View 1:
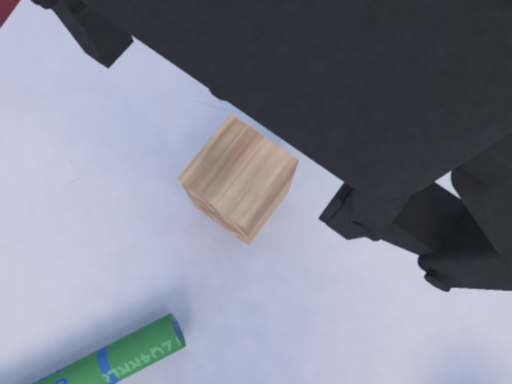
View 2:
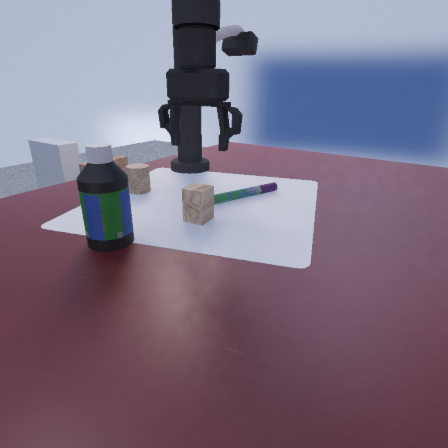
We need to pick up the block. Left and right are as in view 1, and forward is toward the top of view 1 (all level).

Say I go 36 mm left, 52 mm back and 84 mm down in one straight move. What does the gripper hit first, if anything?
Nothing
